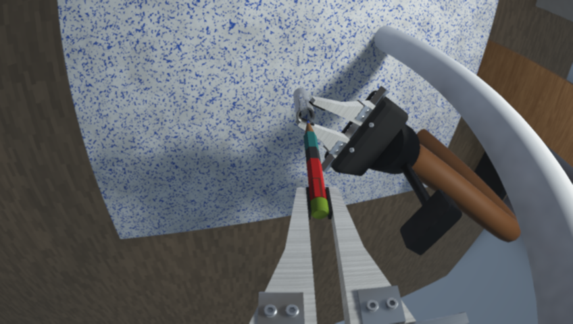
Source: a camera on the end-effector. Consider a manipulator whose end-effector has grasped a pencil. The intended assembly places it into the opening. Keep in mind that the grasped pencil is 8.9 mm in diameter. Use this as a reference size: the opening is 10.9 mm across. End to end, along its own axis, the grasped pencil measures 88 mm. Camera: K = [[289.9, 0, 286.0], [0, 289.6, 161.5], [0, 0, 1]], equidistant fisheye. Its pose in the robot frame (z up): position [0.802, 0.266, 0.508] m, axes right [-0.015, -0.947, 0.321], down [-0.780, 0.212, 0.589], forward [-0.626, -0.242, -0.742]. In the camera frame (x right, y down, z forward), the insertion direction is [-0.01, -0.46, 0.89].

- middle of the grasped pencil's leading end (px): [307, 120]
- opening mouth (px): [305, 115]
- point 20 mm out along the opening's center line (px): [307, 124]
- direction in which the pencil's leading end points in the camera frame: [-0.01, -0.63, 0.77]
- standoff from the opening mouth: 21.4 mm
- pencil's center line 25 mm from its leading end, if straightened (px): [311, 133]
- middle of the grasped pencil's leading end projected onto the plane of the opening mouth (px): [305, 111]
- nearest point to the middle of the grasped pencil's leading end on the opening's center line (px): [307, 125]
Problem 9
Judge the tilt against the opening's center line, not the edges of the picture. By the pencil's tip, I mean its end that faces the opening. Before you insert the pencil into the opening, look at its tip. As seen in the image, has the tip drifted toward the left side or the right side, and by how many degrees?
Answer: The right side, 2.9 degrees
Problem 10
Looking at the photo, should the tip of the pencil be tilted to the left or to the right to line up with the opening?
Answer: To the left.
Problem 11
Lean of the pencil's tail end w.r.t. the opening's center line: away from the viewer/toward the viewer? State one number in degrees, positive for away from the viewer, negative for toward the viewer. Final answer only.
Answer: 11.4
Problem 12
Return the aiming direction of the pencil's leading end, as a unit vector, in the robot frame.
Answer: [0.01, -0.31, -0.95]
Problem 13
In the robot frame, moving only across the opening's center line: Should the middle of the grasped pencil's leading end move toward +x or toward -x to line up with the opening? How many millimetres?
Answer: 3.2 mm -x
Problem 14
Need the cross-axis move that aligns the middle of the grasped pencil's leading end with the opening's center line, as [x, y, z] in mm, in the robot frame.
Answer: [-3.2, 0.2, 0.6]
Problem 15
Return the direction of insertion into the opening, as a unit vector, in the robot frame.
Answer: [-0.19, -0.30, -0.93]
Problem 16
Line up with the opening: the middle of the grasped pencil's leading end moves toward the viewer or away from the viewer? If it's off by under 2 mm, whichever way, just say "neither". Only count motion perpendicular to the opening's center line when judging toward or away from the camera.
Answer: away
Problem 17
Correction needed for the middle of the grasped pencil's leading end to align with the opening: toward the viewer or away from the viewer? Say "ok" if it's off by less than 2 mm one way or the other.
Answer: away
